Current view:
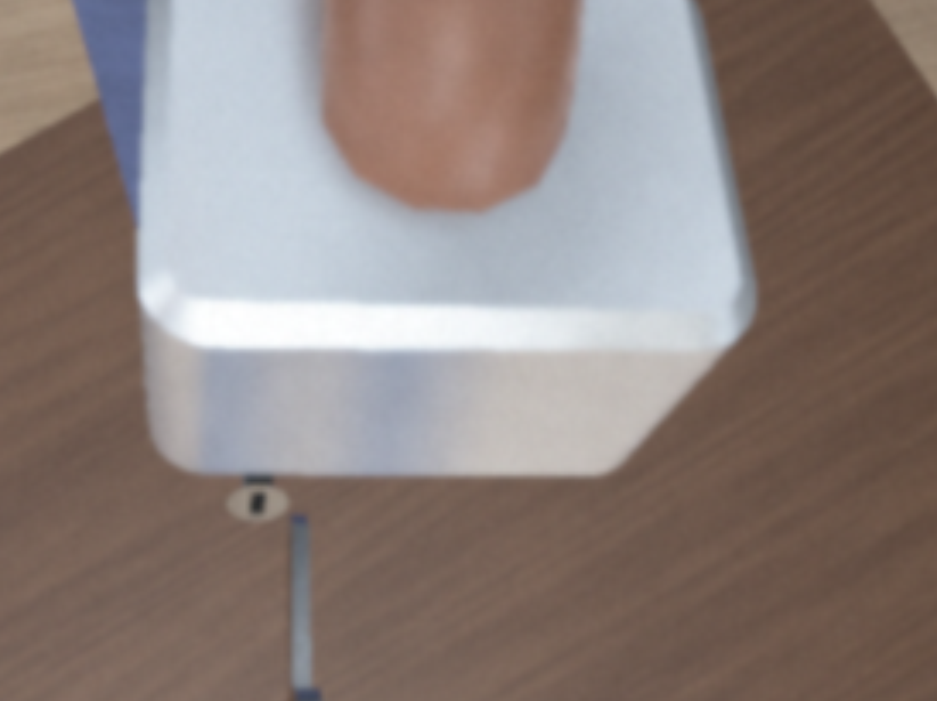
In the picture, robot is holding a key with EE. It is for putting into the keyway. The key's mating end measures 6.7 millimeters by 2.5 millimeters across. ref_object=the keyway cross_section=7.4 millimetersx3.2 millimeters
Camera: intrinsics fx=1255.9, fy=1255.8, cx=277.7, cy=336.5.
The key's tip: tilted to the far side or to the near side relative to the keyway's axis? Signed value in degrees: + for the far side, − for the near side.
-3

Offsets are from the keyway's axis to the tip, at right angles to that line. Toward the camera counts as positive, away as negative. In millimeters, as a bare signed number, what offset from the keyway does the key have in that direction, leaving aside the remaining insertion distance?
53.9

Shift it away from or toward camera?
Away

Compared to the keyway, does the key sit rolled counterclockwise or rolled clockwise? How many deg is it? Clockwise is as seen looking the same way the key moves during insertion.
Can't tell exactly from this view: somewhere between 24° clockwise and 13° counterclockwise. I'd look again from closer, or from another side.

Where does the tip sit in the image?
(297, 518)

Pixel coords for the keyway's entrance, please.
(258, 503)

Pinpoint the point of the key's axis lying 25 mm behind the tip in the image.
(298, 669)

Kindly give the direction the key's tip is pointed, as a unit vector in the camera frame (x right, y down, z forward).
[0.00, -0.77, 0.63]

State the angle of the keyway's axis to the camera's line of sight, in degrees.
55°

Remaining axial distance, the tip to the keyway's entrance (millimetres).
41.1 mm

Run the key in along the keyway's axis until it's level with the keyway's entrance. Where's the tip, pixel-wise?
(286, 325)

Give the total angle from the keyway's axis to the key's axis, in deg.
4°
